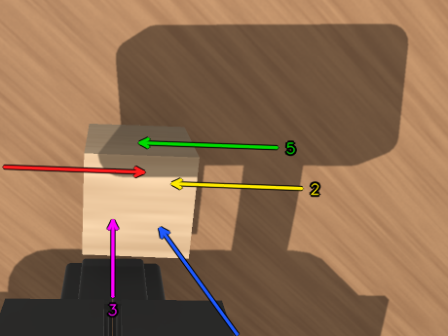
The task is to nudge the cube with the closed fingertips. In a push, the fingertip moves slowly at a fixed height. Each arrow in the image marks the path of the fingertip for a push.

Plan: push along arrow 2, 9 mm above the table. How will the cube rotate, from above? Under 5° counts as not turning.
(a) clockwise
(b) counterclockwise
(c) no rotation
c
